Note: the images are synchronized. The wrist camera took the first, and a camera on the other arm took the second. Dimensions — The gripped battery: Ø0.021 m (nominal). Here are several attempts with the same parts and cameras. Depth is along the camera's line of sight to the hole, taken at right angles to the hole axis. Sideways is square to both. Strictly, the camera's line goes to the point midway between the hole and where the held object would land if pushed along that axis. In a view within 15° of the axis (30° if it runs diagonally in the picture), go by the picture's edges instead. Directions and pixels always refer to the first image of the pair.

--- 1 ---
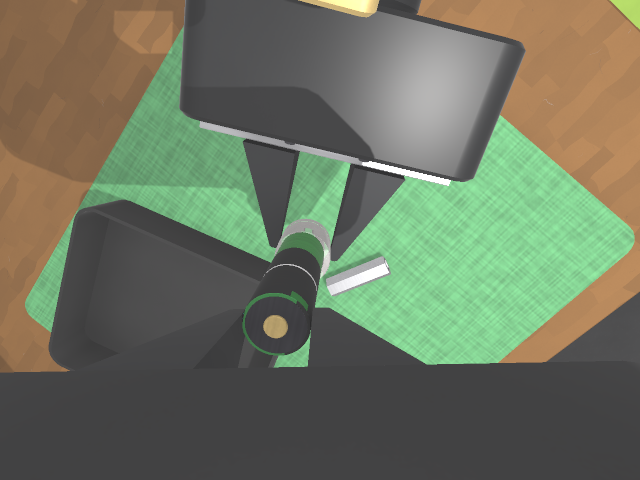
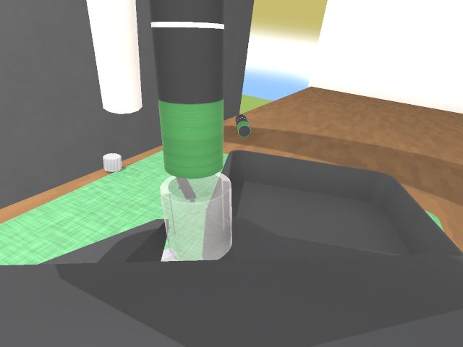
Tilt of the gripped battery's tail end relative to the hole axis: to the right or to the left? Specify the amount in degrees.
2° left

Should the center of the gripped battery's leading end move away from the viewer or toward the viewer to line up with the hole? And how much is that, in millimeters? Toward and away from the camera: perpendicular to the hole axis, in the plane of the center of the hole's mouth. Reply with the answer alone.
6 mm away
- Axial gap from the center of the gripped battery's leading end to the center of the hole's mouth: 11 mm

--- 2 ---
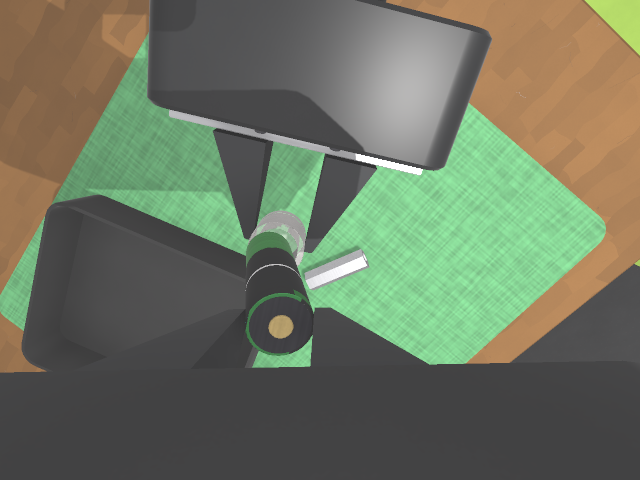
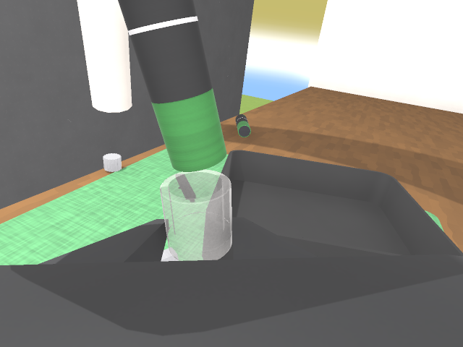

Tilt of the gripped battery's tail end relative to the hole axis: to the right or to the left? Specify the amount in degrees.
10° right

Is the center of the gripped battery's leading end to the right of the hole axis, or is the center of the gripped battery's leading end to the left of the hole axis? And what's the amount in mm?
3 mm left

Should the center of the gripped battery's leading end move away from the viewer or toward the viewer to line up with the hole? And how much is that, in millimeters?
1 mm away
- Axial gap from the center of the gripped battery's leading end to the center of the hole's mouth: 12 mm

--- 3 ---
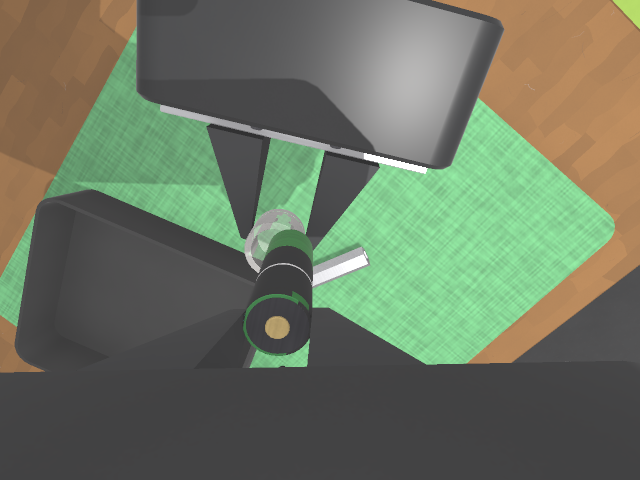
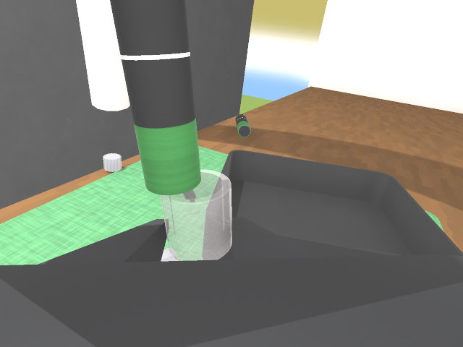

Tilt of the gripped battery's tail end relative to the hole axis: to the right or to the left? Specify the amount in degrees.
1° right

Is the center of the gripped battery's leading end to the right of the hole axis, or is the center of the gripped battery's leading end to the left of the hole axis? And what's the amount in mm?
8 mm right

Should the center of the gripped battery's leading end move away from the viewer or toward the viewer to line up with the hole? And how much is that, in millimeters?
4 mm away
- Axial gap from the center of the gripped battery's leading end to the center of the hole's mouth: 3 mm

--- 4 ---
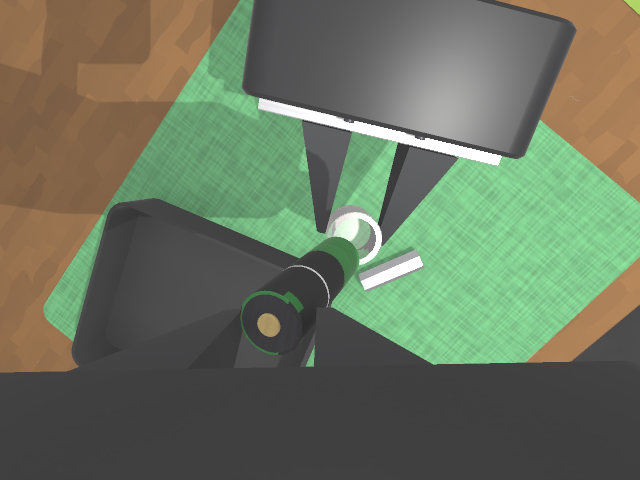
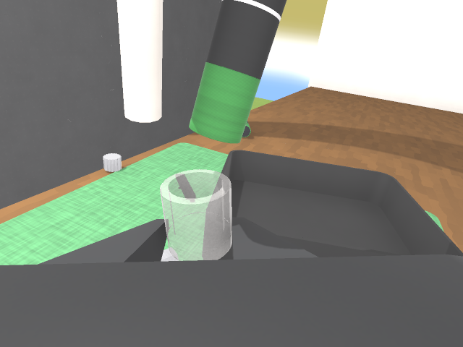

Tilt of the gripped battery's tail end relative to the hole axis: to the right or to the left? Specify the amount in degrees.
20° left

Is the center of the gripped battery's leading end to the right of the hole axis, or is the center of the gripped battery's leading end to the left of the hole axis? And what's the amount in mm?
9 mm left

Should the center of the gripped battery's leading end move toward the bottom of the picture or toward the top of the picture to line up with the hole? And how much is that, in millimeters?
5 mm up
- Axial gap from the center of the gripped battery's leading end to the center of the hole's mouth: 18 mm

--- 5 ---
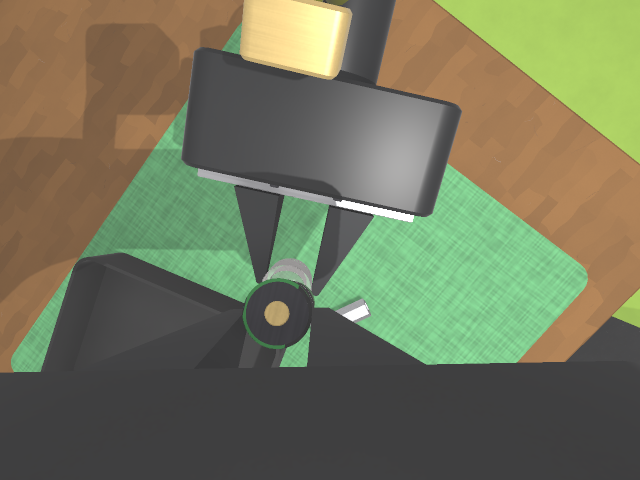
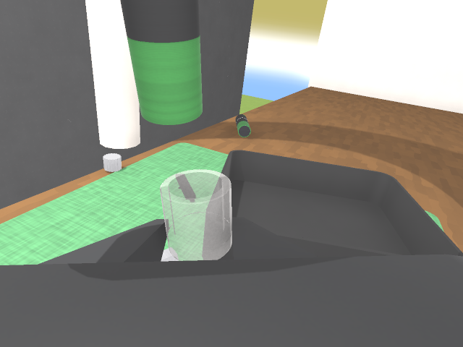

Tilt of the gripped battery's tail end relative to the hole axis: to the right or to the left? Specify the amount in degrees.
0°

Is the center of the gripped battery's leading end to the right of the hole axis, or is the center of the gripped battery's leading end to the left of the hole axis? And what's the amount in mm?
6 mm right

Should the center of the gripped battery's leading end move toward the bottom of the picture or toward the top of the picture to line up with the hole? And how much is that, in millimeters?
0 mm
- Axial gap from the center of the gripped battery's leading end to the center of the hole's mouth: 30 mm

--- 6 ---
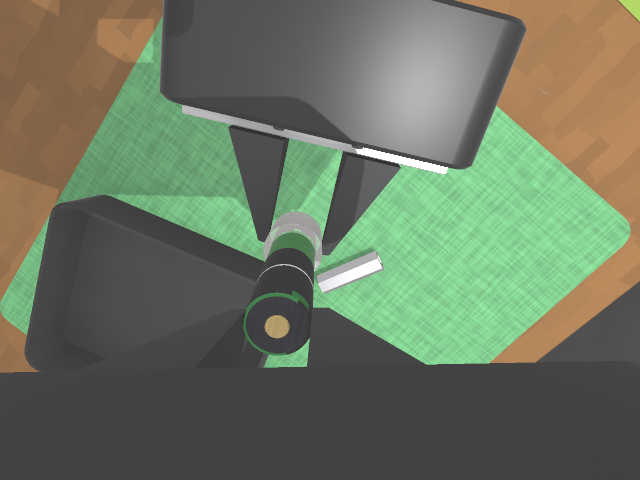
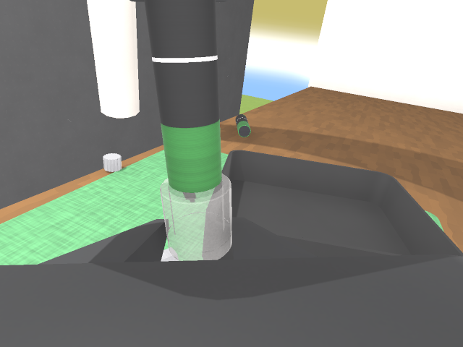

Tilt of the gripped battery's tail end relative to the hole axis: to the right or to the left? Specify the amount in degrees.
0°

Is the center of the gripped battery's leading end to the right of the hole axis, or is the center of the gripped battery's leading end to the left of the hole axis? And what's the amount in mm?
0 mm

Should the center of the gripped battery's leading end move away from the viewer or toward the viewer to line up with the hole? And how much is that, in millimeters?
0 mm
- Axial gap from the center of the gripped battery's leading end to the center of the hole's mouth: 2 mm
